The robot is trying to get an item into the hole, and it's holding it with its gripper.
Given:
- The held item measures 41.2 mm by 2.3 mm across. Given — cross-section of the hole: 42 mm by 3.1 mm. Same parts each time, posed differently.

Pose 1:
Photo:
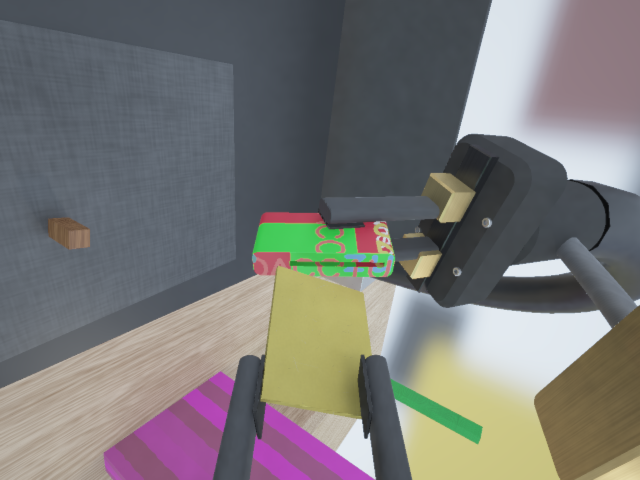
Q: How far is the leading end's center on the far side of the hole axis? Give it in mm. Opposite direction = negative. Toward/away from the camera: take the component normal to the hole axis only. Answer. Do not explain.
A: +4.1
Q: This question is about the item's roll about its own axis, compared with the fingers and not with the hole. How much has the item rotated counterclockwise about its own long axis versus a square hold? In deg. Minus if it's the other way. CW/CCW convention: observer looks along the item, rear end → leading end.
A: -25
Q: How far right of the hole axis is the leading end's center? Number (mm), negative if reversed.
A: -7.0
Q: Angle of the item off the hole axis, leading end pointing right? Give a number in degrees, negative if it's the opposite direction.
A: 0

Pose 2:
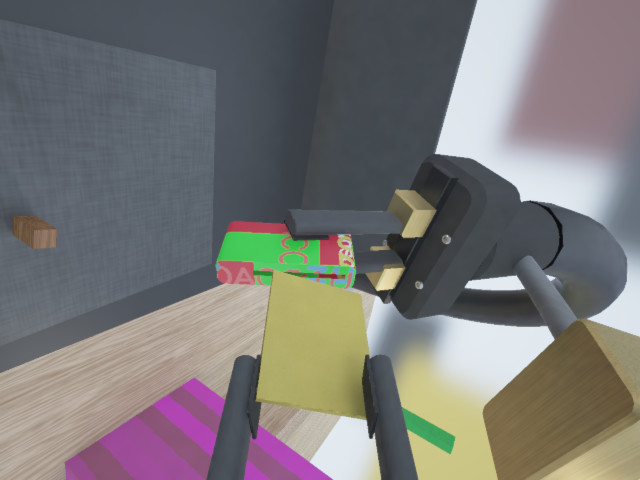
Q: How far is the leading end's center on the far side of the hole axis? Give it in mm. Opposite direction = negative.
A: -0.3
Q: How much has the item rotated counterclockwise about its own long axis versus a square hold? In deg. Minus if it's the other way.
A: -22
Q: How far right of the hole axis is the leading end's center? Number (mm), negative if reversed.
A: +8.3
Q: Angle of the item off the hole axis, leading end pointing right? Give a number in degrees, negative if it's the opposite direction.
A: 0
